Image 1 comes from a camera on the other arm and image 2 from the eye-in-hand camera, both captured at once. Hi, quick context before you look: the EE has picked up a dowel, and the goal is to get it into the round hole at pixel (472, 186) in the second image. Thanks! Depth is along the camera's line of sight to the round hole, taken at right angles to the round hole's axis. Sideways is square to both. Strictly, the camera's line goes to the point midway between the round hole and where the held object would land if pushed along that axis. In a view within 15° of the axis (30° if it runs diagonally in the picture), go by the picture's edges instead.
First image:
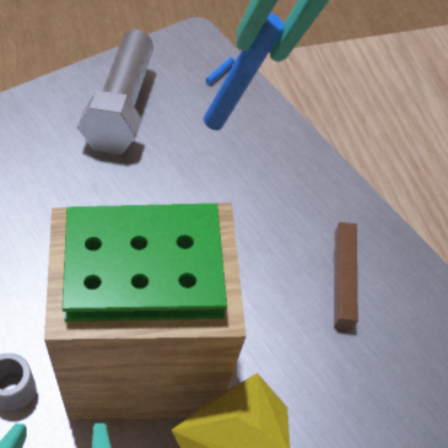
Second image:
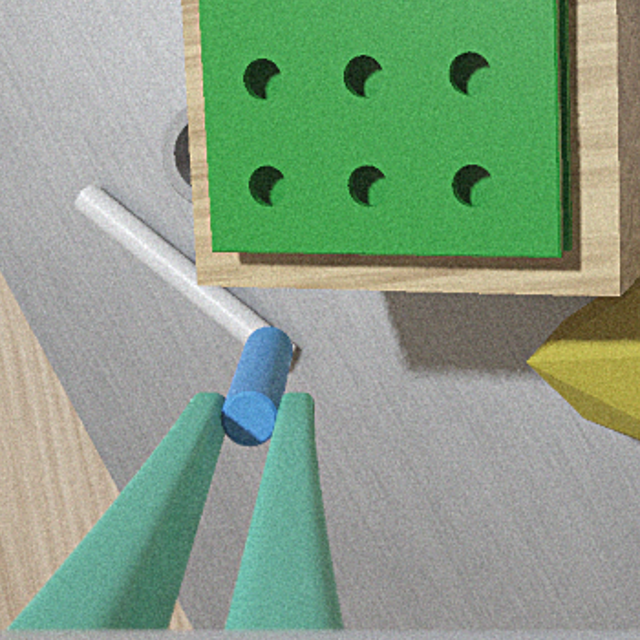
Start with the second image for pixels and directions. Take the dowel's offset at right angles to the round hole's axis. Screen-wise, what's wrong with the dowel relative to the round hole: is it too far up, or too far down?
It's too far down on the screen.
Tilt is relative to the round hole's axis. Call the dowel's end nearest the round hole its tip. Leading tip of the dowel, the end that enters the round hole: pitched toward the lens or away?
Away
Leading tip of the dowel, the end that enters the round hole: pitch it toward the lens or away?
Toward the lens
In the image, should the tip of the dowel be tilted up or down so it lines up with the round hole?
down
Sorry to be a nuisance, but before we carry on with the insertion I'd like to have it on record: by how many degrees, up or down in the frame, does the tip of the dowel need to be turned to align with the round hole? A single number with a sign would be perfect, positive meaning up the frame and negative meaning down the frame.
-9°
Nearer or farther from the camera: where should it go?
nearer
